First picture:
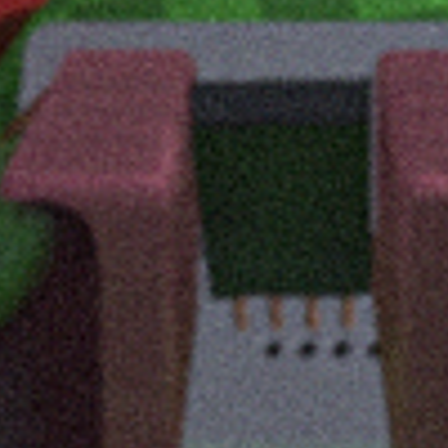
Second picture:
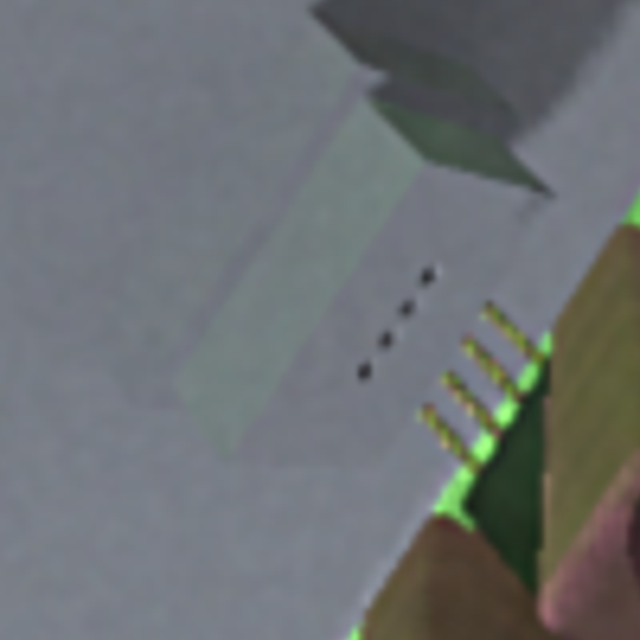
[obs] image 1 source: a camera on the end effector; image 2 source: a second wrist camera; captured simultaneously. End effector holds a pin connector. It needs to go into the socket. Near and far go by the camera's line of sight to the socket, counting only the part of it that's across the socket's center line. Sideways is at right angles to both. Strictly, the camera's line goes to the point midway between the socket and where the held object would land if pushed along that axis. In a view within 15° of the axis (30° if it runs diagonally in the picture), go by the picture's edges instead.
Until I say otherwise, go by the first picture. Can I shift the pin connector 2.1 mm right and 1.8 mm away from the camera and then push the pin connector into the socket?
Not yet. Swing the pin connector's back end 2 deg right, pivoting on its tip. Then make that move, and slide it straight in.

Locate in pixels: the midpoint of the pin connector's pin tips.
[294, 325]

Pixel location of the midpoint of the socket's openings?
[322, 347]

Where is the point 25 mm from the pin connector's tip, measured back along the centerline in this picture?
[281, 122]

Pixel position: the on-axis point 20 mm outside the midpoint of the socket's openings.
[326, 201]

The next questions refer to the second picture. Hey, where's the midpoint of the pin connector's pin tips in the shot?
[456, 358]

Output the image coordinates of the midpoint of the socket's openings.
[399, 323]

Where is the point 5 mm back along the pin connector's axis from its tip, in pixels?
[504, 410]

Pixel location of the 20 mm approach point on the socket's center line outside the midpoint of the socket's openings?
[584, 543]

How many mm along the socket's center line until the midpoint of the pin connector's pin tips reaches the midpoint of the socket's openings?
6.4 mm

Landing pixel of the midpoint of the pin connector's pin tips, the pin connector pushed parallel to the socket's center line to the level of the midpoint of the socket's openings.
[400, 294]

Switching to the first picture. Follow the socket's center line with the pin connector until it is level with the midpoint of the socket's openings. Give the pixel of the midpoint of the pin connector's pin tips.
[294, 368]
